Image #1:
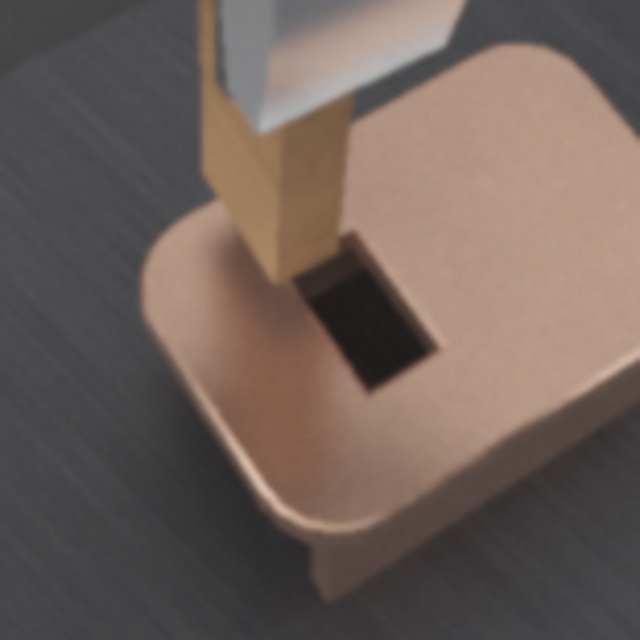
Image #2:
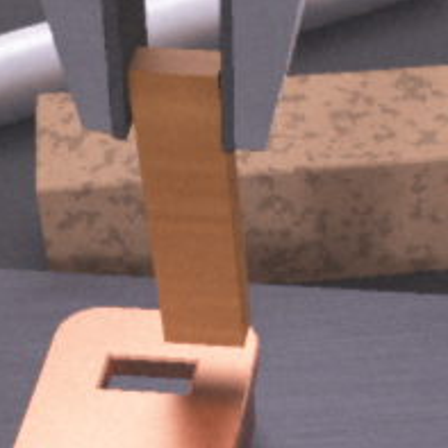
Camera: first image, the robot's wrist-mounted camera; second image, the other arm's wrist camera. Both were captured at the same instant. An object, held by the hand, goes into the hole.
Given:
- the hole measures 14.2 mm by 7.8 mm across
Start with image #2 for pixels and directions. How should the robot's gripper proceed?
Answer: Shift the object 10.1 mm left and 1.2 mm towards the camera. Then push it straight in.
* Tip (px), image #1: (269, 212)
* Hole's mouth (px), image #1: (361, 306)
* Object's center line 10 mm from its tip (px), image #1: (272, 157)
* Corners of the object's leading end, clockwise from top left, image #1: (202, 173), (264, 141), (338, 251), (274, 285)
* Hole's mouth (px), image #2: (147, 373)
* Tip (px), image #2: (208, 332)
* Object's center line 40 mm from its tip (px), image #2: (183, 121)
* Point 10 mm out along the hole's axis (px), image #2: (142, 326)
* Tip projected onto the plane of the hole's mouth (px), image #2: (210, 362)
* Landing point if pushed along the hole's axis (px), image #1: (270, 245)

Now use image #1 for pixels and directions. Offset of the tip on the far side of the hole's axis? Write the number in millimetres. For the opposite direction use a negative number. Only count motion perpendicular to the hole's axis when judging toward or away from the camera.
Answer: 5.8

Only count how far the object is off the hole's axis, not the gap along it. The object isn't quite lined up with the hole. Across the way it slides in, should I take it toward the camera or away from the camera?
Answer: toward
